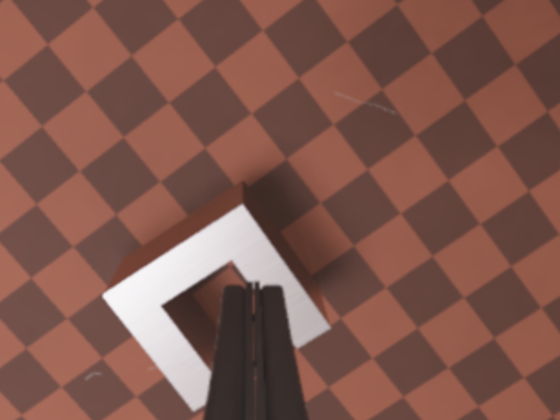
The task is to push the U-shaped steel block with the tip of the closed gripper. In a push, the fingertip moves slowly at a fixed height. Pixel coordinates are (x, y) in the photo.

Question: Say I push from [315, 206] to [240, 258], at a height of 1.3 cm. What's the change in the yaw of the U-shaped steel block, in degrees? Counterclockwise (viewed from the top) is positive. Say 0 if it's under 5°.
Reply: 0
